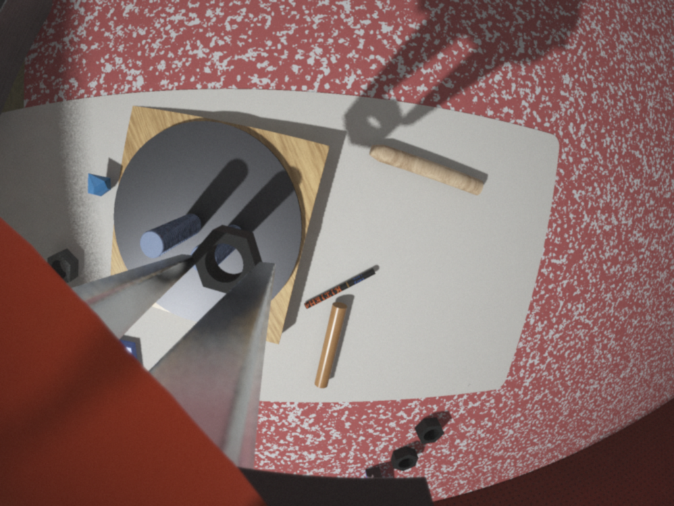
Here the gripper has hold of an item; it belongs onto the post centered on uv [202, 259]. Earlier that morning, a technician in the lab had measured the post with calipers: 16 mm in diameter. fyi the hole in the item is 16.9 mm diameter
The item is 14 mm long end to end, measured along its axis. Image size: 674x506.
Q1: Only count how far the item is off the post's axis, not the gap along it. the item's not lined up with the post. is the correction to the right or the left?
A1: to the left

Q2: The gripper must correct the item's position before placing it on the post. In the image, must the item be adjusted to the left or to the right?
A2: To the left

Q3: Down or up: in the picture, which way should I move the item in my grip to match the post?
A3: down

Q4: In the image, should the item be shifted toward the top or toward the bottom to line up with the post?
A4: Toward the bottom
